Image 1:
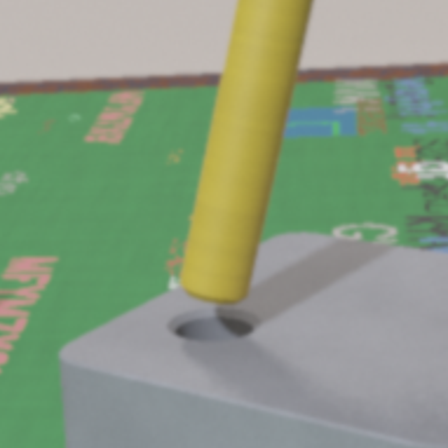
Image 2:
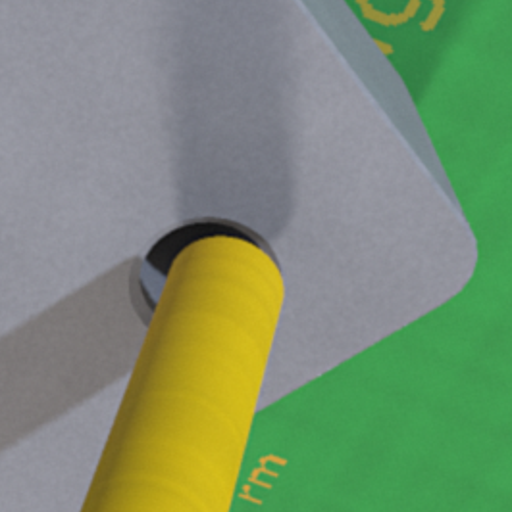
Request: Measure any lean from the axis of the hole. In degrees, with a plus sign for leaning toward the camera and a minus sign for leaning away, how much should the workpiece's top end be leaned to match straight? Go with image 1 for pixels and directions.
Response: +5.8°

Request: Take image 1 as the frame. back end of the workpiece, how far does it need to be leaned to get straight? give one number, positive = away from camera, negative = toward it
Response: -5.8°

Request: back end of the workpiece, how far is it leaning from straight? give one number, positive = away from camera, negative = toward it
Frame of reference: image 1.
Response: +5.8°

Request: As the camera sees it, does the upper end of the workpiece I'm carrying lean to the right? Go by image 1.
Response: Yes

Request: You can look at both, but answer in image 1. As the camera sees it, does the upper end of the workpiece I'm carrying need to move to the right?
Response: No

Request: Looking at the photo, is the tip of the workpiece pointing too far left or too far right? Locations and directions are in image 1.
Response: It's pointing too far left.

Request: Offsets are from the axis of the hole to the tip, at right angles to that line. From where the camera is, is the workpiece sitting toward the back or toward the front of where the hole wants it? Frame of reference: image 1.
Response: front
